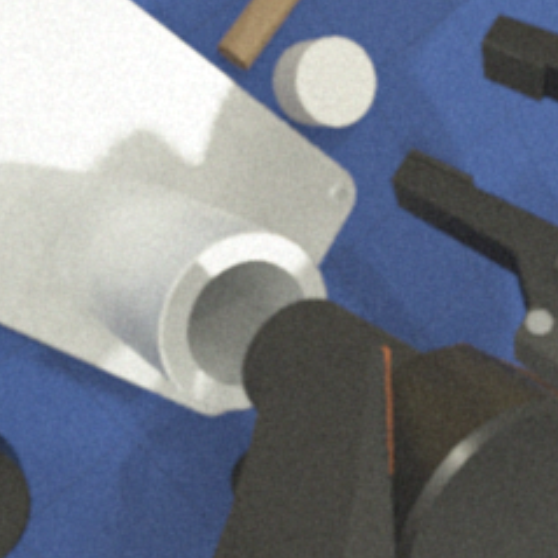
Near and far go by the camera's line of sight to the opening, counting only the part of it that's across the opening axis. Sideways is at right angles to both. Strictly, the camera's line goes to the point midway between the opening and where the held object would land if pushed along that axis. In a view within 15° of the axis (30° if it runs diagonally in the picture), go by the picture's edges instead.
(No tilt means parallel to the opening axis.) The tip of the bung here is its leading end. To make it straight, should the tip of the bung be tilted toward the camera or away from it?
The tip should be tilted 4° away from the camera.
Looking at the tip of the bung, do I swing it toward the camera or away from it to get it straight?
Away
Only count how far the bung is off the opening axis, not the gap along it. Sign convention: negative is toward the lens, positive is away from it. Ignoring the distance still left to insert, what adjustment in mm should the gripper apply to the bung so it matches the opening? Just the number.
4.7
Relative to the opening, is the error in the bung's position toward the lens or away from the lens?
Toward the lens
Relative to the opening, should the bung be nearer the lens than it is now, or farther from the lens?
Farther
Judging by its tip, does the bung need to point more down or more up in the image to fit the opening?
down
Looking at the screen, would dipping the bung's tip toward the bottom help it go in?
Yes
